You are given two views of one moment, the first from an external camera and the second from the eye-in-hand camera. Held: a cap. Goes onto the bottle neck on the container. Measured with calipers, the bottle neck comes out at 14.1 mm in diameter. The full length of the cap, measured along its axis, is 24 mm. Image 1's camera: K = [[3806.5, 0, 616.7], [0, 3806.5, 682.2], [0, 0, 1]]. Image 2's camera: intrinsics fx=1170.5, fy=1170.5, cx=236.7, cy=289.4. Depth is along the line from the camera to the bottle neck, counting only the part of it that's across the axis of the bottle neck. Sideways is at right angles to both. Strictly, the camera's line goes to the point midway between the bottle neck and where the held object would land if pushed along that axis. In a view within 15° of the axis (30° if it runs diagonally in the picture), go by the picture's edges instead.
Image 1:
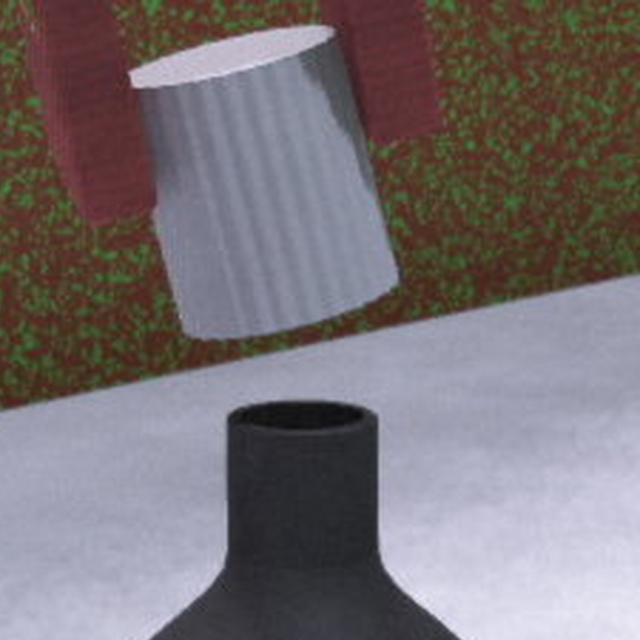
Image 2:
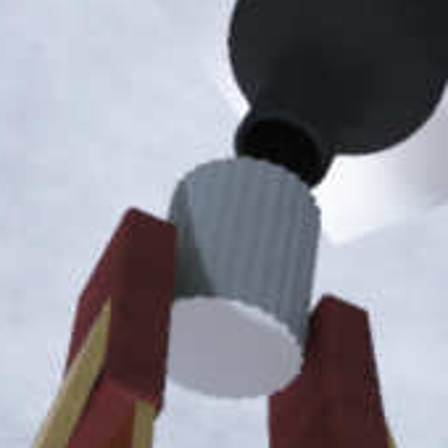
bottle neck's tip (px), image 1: x=302, y=415
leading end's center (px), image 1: x=290, y=303
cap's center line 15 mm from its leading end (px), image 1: x=250, y=147
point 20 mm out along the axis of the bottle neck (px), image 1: x=299, y=200
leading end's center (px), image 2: x=246, y=212
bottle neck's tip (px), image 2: x=280, y=154
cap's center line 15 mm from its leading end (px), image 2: x=229, y=297
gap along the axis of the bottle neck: 10 mm
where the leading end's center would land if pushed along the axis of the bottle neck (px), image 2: x=269, y=171
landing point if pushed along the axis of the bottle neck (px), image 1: x=291, y=407
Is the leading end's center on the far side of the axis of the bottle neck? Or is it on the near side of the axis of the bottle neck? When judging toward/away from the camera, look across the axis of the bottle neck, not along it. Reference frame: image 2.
far side
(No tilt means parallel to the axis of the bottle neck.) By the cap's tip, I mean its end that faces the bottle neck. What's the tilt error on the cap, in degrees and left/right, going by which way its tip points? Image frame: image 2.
13° left
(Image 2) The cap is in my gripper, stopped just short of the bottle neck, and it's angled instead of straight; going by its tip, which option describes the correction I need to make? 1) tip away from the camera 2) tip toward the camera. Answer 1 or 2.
1
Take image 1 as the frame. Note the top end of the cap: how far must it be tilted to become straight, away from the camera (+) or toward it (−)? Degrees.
2°
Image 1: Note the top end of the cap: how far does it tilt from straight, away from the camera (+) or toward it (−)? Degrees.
-2°
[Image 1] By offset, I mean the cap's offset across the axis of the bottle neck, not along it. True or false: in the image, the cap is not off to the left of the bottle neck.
False
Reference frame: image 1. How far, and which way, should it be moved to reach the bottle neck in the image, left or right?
1 mm right
